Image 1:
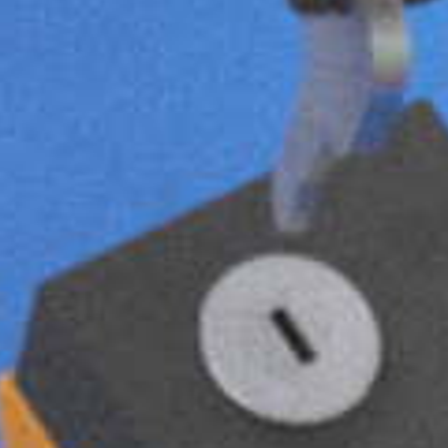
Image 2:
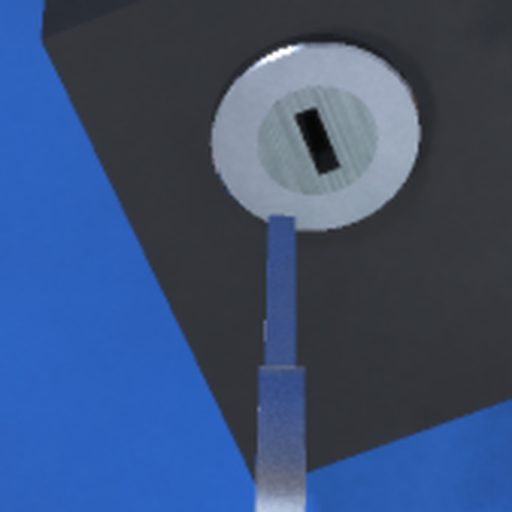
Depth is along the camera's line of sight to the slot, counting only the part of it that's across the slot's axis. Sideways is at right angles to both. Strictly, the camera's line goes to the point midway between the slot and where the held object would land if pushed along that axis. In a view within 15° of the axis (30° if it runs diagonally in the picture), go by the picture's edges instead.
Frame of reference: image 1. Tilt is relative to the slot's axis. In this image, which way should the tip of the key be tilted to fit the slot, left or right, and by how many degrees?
Left, 3.8 degrees
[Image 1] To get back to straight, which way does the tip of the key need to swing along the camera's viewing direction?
Toward the camera
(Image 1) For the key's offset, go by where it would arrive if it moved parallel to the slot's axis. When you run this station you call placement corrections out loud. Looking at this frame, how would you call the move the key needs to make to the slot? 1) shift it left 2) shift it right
2
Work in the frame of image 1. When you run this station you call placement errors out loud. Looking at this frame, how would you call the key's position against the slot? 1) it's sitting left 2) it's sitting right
1
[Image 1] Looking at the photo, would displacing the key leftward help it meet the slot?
No
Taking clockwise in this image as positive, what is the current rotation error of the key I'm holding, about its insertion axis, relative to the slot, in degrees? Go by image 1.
+22.1°
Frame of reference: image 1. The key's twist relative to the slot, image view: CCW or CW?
CW
